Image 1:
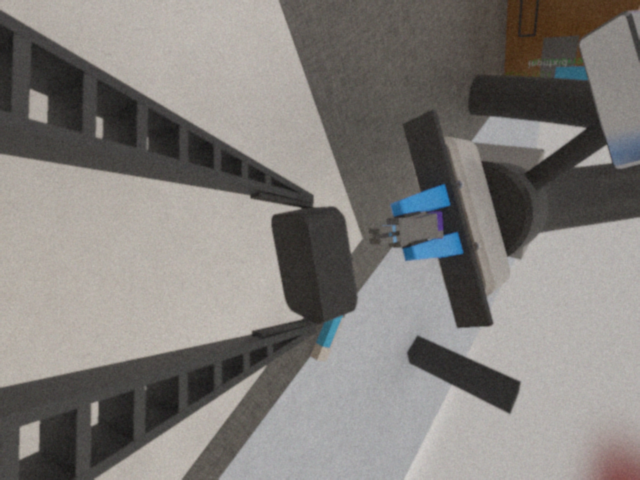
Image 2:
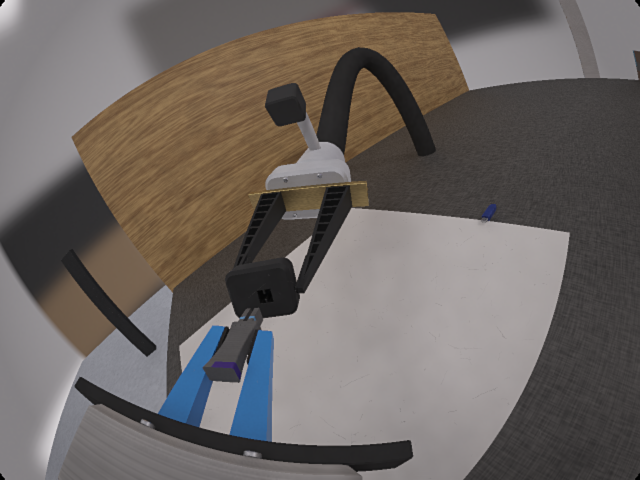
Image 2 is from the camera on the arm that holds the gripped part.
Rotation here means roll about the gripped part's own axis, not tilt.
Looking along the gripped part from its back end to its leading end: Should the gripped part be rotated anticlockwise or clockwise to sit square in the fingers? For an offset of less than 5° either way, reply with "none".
clockwise
